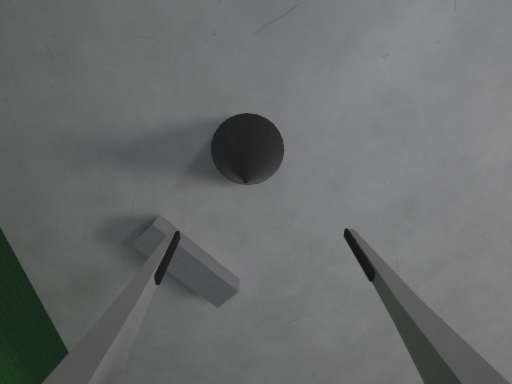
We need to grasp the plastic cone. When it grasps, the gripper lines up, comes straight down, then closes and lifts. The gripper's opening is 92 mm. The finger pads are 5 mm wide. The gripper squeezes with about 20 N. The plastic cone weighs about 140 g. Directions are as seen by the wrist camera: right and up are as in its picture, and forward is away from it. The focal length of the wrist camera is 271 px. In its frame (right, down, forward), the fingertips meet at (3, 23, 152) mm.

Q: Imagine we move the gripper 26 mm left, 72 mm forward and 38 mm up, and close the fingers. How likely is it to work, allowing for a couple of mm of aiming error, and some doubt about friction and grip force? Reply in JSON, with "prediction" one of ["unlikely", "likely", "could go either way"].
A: {"prediction": "likely"}
